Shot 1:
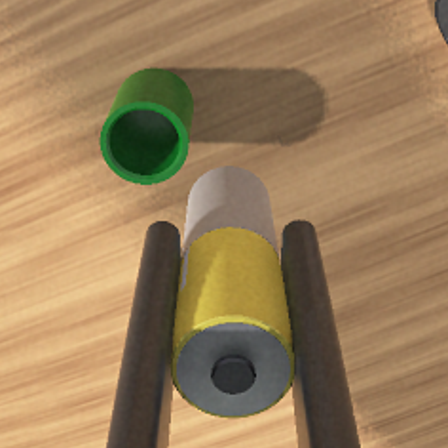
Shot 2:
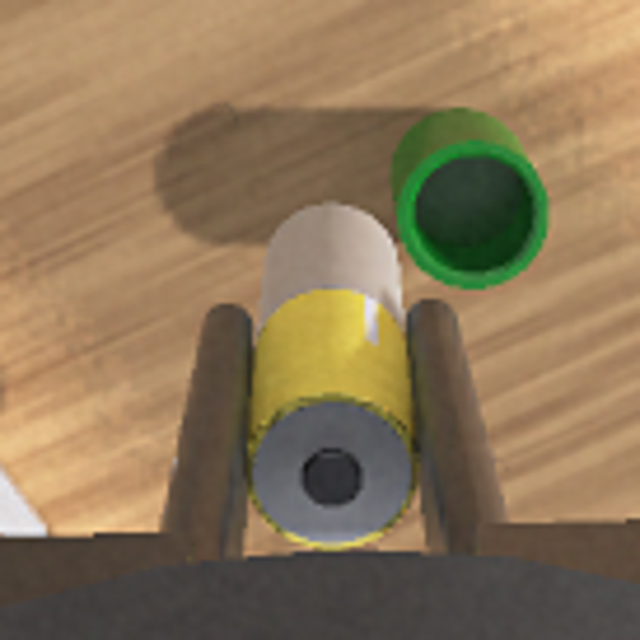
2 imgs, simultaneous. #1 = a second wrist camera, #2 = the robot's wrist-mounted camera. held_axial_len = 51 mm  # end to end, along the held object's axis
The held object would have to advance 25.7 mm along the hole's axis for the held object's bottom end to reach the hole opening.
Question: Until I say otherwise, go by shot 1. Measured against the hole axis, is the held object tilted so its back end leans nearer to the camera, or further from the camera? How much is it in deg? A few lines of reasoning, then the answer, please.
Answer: If it were straight, the held object would be seen about 27° from end-on
It's seen about 22° from end-on
Its back end leans 27 - 22 = 5° nearer to the camera, so its tip points further from the camera
Final answer: Nearer, 5°
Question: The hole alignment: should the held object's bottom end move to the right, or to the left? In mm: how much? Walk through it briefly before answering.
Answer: Tip at (229, 204), hole at (144, 144)
Gap along the axis ≈ 25.7 mm
Pushed straight in, it lands at (228, 147)
Its miss has a component of 84.5 px to the right
Scale that way ≈ 4.86 px/mm
Offset = 84.5 / 4.86 = 17.4 mm
Final answer: Left, 17.4 mm
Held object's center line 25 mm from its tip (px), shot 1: (230, 270)
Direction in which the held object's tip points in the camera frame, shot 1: [-0.02, -0.35, 0.94]
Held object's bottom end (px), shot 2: (331, 266)
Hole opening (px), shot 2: (473, 216)
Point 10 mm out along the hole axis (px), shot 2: (481, 235)
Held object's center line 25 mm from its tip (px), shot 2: (331, 356)
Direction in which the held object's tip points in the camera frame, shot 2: [-0.01, -0.40, 0.91]
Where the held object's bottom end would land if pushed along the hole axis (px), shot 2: (329, 212)
